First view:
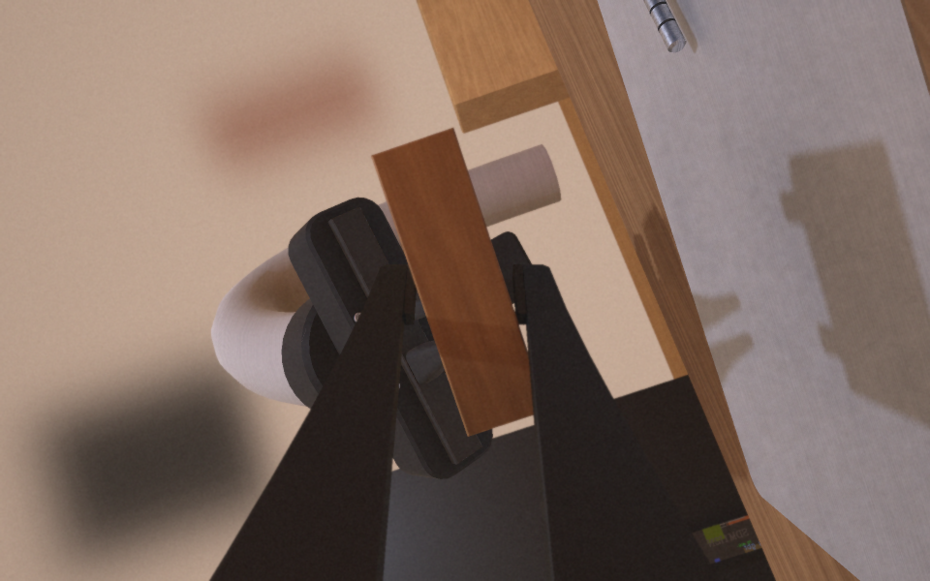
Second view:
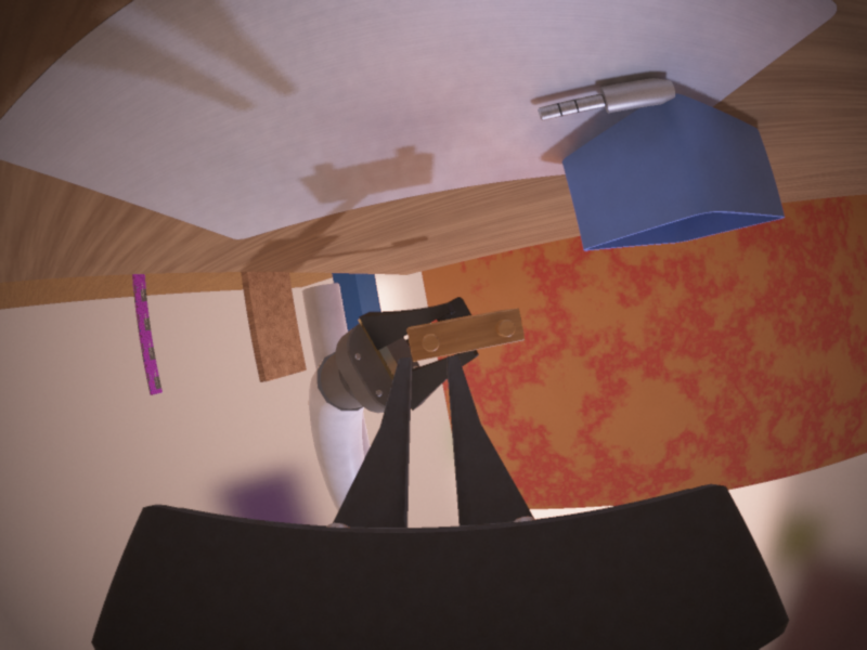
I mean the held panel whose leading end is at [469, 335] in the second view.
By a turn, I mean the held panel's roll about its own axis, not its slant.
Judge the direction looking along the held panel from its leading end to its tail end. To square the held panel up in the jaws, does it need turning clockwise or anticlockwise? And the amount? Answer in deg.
19° anticlockwise

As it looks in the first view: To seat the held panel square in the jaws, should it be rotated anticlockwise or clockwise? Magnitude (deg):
19° clockwise

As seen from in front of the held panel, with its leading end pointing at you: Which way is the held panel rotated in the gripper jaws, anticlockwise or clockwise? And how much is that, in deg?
19° clockwise
